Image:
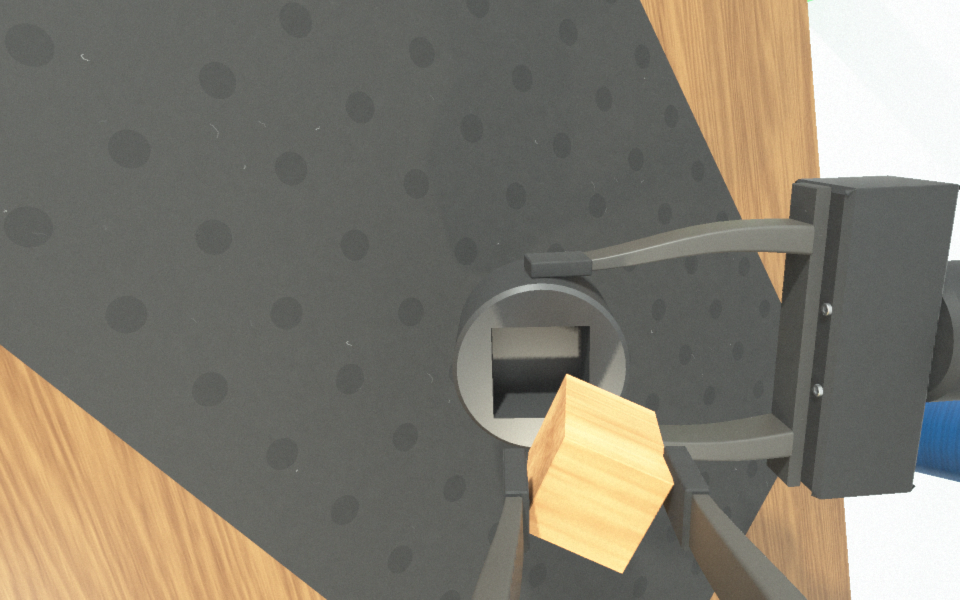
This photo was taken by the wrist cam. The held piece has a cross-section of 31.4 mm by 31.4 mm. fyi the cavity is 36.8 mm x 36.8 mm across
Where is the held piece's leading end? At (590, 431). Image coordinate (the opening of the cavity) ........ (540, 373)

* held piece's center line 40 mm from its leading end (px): (593, 497)
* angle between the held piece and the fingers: 6 degrees
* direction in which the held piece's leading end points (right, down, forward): [0.13, -0.27, 0.95]
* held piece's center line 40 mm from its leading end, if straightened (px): (609, 496)
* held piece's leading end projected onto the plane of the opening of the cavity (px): (579, 393)
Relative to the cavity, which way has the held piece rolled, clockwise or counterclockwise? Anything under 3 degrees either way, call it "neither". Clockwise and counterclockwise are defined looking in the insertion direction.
clockwise
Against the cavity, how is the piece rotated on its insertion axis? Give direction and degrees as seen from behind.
Clockwise 24°
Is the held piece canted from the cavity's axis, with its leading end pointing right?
yes
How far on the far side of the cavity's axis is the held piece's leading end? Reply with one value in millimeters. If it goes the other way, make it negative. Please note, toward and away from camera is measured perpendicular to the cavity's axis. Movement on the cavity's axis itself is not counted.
12
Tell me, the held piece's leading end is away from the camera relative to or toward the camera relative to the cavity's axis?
away
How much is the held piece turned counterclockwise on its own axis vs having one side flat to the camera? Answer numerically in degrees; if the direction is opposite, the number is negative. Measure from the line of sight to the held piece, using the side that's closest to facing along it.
-27
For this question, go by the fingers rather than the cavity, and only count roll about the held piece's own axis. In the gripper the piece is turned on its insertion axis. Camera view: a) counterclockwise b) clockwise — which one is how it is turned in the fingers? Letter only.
b
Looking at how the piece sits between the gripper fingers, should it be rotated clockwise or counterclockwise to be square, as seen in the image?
Counterclockwise
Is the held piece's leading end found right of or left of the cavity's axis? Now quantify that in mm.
right, 13 mm
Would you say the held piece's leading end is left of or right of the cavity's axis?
right
